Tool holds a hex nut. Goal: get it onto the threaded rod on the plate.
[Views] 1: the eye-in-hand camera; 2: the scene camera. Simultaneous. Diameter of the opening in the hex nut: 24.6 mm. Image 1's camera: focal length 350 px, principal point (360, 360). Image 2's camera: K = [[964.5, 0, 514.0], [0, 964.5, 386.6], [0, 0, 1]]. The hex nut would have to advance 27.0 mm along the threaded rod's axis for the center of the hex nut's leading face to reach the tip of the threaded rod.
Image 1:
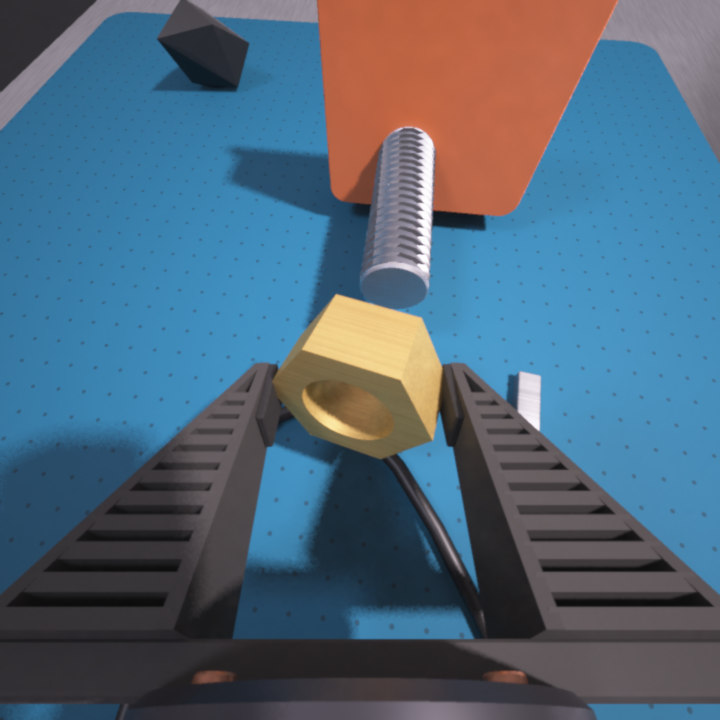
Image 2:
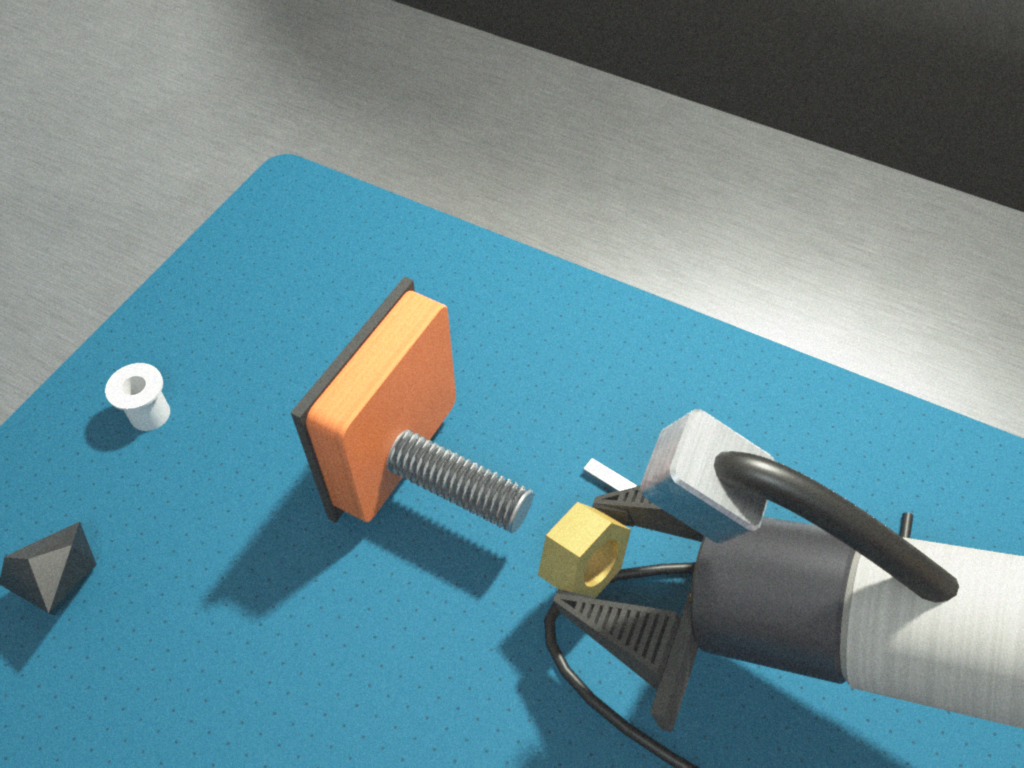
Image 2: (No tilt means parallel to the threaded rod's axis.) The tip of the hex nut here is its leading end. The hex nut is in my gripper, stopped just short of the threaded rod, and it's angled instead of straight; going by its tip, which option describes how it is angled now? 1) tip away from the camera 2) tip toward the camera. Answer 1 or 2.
1

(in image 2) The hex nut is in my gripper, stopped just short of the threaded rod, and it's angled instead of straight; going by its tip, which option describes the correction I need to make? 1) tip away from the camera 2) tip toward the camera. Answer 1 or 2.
2

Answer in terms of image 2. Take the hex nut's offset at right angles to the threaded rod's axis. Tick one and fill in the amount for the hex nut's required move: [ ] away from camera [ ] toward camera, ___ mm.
Away from camera, 5.0 mm

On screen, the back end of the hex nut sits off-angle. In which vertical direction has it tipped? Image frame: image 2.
Down

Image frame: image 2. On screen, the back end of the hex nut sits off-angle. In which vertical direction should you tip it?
Up
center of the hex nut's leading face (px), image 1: (371, 355)
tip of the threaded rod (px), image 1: (393, 290)
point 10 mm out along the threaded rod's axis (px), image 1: (391, 315)
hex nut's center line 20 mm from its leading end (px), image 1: (347, 411)
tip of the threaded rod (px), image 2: (522, 512)
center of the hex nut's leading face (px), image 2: (568, 541)
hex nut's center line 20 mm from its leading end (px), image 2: (600, 562)
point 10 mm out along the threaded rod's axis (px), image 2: (540, 521)
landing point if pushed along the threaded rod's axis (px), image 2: (518, 516)
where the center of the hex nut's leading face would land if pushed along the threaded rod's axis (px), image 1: (380, 282)

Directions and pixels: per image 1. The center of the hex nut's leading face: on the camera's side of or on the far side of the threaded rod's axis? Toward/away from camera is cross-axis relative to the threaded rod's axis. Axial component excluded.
camera's side

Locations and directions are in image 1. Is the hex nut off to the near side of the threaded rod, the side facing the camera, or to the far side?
near
